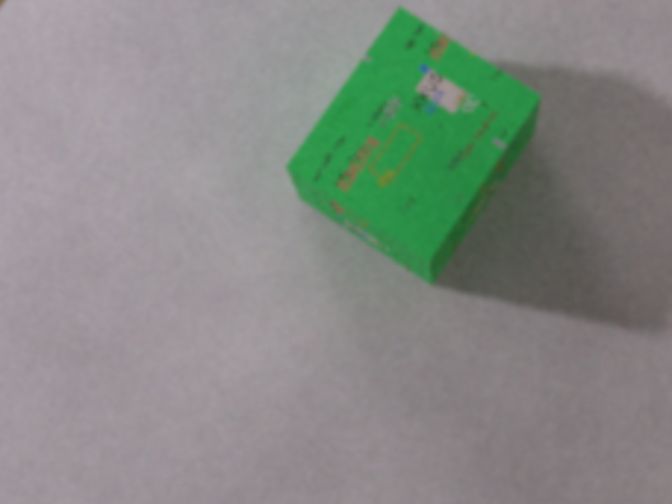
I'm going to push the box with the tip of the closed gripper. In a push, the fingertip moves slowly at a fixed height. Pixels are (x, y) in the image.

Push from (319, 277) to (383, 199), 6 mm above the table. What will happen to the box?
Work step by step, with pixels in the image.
In the image, it goes mostly up.
The center of mass is at (416, 149). Projected to the push's height, it's at (417, 162).
The push's line passes through the center of mass.
Pushing up, through the center of mass, slides it with almost no turn.
Answer: It slides along with almost no turn.
